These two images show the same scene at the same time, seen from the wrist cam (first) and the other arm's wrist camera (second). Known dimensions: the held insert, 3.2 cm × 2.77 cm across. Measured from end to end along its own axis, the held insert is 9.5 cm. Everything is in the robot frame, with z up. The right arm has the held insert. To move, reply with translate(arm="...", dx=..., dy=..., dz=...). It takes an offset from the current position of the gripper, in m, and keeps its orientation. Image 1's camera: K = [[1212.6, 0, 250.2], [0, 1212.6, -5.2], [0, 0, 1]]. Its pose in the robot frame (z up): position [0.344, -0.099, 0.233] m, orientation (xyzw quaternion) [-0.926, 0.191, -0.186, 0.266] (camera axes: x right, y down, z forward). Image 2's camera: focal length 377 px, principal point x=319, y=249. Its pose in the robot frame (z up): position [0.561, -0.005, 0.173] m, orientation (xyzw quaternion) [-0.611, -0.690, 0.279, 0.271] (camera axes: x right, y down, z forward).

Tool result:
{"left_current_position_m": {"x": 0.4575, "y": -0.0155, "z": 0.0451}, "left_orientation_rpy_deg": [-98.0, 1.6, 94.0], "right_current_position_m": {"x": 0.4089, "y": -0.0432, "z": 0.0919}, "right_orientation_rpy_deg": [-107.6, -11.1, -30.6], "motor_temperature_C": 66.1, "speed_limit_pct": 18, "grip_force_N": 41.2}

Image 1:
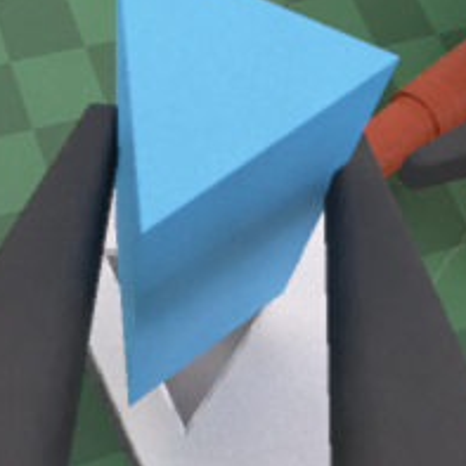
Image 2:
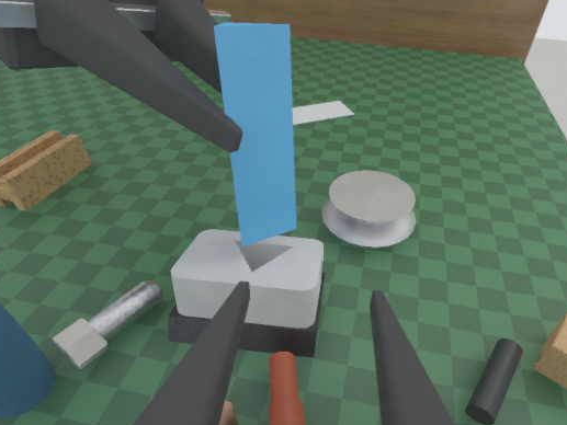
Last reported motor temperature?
66.1 C
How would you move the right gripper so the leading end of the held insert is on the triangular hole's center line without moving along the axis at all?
translate(arm="right", dx=0.0031, dy=-0.0001, dz=0.0007)
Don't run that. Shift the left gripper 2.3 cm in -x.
translate(arm="left", dx=-0.0230, dy=0.0000, dz=0.0000)
